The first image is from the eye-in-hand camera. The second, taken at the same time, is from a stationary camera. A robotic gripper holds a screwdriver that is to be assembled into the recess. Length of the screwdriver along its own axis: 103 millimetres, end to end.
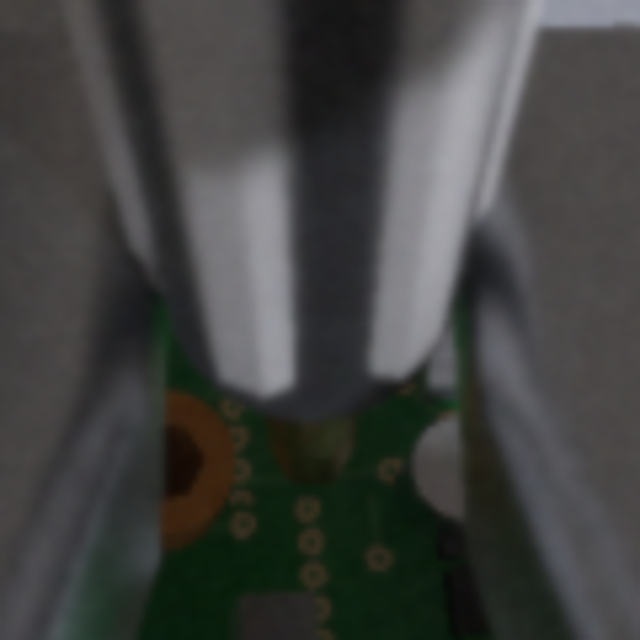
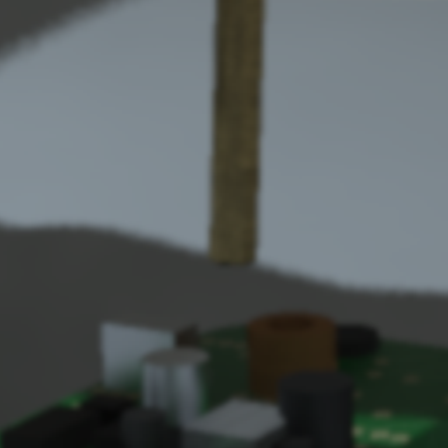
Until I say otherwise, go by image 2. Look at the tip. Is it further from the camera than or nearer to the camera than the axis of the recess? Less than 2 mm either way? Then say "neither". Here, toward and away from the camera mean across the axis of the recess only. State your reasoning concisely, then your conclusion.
Tip at (232, 262), recess at (290, 324)
Gap along the axis ≈ 8.6 mm
Pushed straight in, it lands at (235, 342)
Its miss has a component of 17.1 px nearer to the camera
Scale that way ≈ 2.68 px/mm
Offset = 17.1 / 2.68 = 6.4 mm
Final answer: nearer

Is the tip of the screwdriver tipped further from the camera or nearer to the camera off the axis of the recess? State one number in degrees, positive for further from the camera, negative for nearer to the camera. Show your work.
If it were straight, the screwdriver would be seen about 75° from end-on
It's seen about 81° from end-on
Its upper end leans 81 - 75 = 6° further from the camera, so its tip points nearer to the camera
Final answer: -6

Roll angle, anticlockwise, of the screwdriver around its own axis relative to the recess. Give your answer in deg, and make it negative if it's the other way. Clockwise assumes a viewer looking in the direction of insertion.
-5

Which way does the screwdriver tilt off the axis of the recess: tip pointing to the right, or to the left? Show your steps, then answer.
Tip at (232, 262)
20 mm back along its center line: (238, 67)
If it were straight, that would be at (226, 70)
The difference has a component of 11.9 px to the right
At about 9.98 px/mm, that's 11.9 / 9.98 = 1.2 mm
Its upper end leans asin(1.2 / 20) = 3° that way, so its tip points to the left
Final answer: left

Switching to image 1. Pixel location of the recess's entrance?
(163, 461)

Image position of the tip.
(311, 449)

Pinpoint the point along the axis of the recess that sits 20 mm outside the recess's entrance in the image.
(182, 389)

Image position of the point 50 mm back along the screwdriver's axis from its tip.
(309, 204)

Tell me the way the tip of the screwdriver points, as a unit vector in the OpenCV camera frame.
[0.02, 0.32, 0.95]

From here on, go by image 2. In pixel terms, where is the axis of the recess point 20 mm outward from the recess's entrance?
(286, 139)

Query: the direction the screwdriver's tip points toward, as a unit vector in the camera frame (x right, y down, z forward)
[-0.04, 0.98, 0.21]

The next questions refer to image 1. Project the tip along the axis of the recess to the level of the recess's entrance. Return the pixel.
(296, 477)

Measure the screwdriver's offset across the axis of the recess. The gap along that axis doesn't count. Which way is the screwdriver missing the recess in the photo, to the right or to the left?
It's missing it to the right.

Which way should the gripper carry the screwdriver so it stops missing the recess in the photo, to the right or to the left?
It should carry it to the left.

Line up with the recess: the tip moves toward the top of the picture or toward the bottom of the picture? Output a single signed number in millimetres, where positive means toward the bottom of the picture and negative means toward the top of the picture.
-0.9

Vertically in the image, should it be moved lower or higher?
Higher
